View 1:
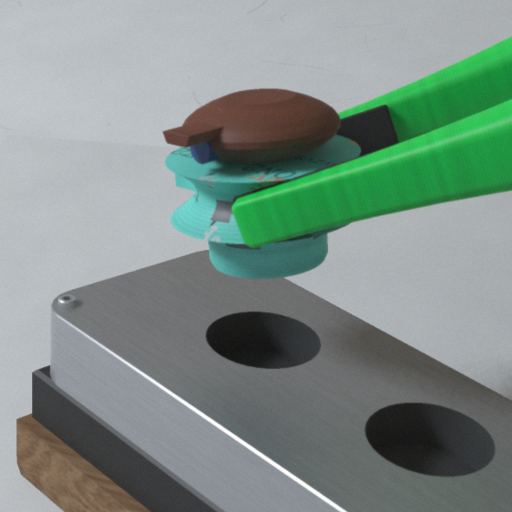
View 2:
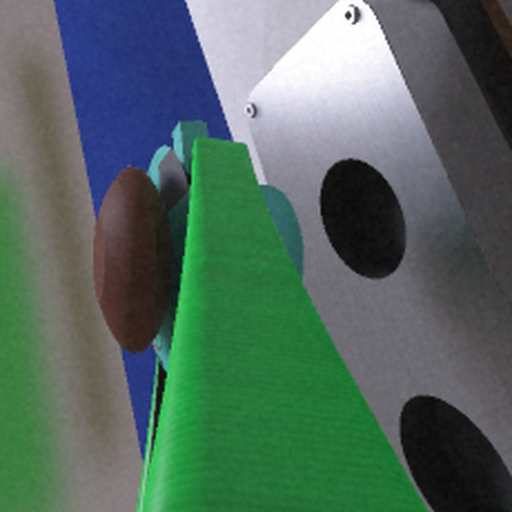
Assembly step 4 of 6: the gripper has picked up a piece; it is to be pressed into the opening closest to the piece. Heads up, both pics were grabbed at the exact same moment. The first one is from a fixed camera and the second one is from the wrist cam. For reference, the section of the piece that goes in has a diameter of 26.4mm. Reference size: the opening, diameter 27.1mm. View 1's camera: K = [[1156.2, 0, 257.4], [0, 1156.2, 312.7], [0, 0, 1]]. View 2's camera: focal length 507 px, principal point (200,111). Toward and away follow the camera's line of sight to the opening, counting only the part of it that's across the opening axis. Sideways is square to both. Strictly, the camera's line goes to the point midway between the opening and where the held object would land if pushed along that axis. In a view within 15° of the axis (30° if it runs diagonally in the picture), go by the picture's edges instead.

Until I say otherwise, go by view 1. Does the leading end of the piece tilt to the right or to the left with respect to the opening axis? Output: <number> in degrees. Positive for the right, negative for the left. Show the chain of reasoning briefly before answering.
Leading end at (269,258)
30 mm back along its center line: (260,126)
If it were straight, that would be at (282,130)
The difference has a component of 22.4 px to the left
At about 4.73 px/mm, that's 22.4 / 4.73 = 4.7 mm
Its rear end leans asin(4.7 / 30) = 9° that way, so its leading end points to the right
So: 9
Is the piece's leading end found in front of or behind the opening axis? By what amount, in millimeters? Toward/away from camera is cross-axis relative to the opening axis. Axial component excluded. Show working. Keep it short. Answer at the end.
View 1: leading end at (269,258), opening at (263,338)
View 2: leading end at (273,247), opening at (358,217)
Let g be the gap along the axis, d the offset away from view 1's camera, and s the offset to the right in view 1
s ≈ -0.7 mm
In view 1 it looks 17.9 mm out along the axis: 0.87 g + 0.49 d = 17.9
In view 2 it looks 18.4 mm out along the axis: 0.77 g - 0.43 d - 0.48 s = 18.4
Solving: g = 22.0 mm, d = -2.6 mm
So: 2.6 mm in front
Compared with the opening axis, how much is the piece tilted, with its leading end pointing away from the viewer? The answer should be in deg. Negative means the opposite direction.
-5
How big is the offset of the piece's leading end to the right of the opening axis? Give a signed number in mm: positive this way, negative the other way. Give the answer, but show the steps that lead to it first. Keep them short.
Leading end at (269,258), opening at (263,338)
Gap along the axis ≈ 22.0 mm
Pushed straight in, it lands at (260,344)
Its miss has a component of 2.8 px to the left
Scale that way ≈ 4.3 px/mm
Offset = 2.8 / 4.3 = 0.7 mm
So: -0.7
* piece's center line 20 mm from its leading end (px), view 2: (182,252)
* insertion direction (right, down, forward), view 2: [0.90, -0.10, 0.43]
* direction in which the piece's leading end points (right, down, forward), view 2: [0.95, 0.03, 0.32]
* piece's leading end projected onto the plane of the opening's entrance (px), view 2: (354,226)
